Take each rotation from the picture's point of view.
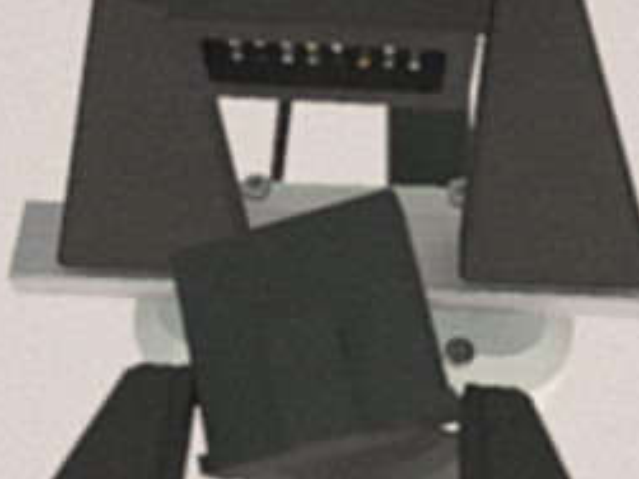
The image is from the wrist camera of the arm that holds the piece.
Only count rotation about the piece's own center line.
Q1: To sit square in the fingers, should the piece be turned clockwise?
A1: yes
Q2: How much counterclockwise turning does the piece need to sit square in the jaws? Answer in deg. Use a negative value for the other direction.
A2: -14.6
